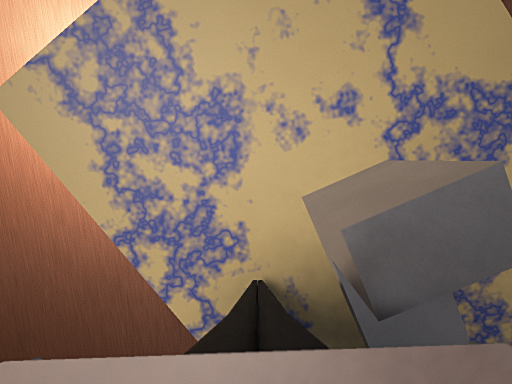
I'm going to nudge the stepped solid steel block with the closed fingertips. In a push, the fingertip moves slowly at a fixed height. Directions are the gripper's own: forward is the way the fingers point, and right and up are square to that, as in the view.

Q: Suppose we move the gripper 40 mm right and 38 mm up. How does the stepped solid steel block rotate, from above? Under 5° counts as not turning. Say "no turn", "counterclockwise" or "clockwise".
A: clockwise

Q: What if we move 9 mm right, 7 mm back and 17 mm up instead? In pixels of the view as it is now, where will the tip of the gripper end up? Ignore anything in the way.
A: (276, 256)

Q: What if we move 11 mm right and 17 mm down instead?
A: (281, 315)
